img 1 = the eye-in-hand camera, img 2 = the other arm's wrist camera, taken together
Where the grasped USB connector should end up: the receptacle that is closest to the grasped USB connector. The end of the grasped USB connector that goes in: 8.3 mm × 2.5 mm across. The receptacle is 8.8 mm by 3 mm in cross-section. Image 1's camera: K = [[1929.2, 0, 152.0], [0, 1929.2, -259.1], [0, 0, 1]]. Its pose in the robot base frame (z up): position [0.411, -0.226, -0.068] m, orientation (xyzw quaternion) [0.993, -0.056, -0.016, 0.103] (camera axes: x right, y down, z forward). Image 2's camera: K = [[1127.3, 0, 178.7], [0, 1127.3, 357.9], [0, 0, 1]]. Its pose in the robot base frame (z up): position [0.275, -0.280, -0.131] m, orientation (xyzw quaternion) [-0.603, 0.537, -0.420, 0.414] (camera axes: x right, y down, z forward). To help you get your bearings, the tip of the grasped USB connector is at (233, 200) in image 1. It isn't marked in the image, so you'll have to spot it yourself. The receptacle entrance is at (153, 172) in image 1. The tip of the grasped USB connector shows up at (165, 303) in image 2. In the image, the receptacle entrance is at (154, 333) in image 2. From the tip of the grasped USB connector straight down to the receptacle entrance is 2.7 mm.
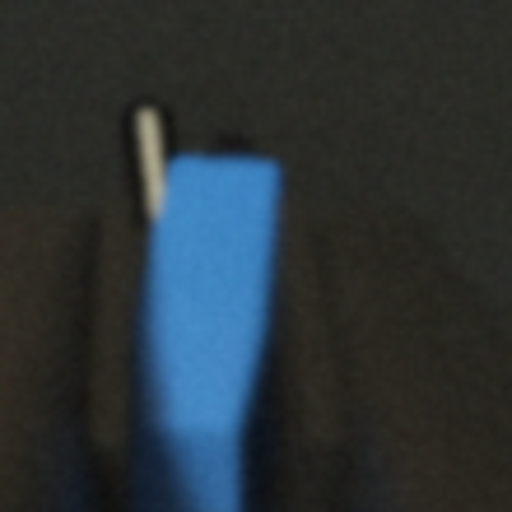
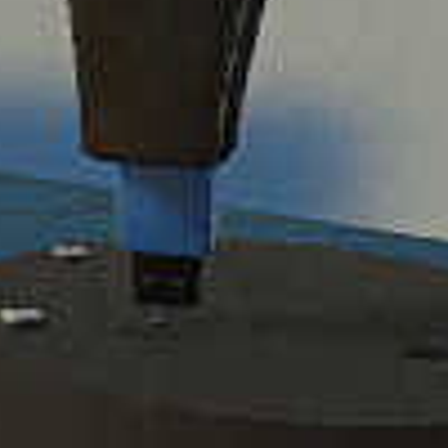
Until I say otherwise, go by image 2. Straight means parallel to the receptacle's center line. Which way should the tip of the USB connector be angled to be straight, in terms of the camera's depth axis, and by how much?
Toward the camera, 4°

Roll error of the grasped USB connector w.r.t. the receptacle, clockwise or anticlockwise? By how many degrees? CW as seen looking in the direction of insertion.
7° clockwise

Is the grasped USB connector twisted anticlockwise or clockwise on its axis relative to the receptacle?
clockwise

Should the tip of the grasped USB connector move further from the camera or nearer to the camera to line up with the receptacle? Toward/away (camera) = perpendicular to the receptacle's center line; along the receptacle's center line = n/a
nearer

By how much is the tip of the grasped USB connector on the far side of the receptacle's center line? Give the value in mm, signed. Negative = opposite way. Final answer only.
+4.3

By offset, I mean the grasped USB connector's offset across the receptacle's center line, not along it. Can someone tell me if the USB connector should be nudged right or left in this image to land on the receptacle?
It should be nudged left.

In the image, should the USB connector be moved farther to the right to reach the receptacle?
No
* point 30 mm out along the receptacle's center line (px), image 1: (138, 486)
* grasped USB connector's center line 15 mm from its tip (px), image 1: (213, 334)
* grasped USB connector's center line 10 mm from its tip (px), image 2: (167, 223)
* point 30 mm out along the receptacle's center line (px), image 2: (169, 75)
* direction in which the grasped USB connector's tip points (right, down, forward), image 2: [-0.03, 0.93, 0.38]
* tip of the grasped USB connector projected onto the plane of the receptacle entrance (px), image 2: (164, 324)
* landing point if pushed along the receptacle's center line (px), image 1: (232, 178)

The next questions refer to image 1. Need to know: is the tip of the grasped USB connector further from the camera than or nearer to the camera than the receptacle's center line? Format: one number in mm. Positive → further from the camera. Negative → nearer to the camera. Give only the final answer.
+0.4

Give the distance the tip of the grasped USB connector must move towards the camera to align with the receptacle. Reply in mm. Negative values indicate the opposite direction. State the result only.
+0.4
